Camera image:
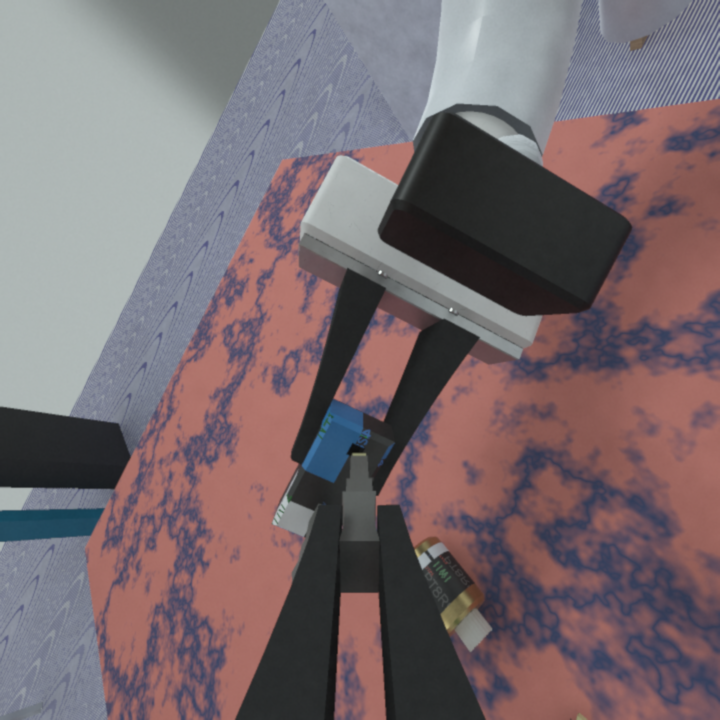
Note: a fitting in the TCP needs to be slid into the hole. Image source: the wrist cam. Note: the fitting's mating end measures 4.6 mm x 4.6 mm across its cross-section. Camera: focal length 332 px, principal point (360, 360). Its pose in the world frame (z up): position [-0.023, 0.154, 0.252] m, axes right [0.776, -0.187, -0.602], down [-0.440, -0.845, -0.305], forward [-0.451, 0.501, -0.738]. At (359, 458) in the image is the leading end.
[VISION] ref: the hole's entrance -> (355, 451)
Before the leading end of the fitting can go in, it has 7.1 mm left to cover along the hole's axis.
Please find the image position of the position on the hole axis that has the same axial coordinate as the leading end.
(355, 462)
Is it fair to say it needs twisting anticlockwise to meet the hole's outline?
No
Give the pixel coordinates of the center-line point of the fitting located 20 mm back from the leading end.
(359, 496)
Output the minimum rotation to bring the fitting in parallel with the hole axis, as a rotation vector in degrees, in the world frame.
[0, 0, 0]
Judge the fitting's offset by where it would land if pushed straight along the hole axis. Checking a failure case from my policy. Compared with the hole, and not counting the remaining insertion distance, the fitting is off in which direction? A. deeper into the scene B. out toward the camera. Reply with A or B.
B
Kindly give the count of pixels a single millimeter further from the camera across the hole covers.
2.4
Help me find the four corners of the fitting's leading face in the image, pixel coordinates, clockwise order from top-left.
(353, 453), (364, 453), (364, 463), (353, 463)
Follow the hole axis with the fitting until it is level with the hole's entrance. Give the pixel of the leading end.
(359, 448)
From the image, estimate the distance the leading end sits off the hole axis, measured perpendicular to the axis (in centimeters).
0.18 cm
